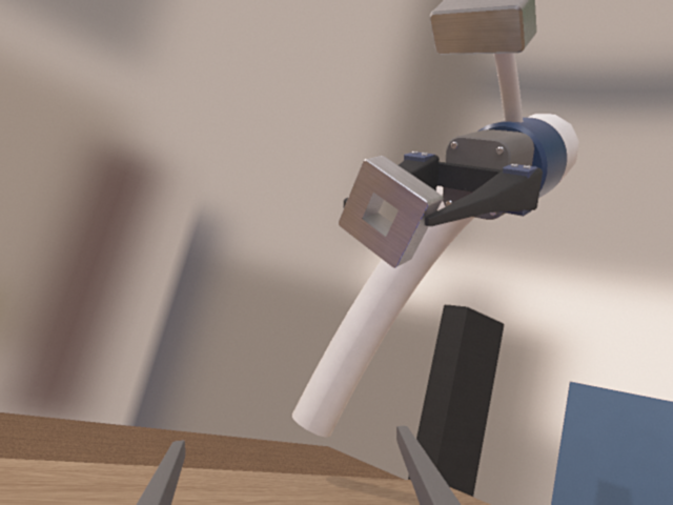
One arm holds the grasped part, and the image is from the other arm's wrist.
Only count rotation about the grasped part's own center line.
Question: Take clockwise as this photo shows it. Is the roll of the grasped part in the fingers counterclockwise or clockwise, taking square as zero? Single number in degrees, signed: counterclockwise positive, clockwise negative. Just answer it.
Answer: -24
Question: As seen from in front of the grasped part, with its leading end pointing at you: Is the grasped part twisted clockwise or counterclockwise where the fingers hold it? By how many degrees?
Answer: 24° clockwise
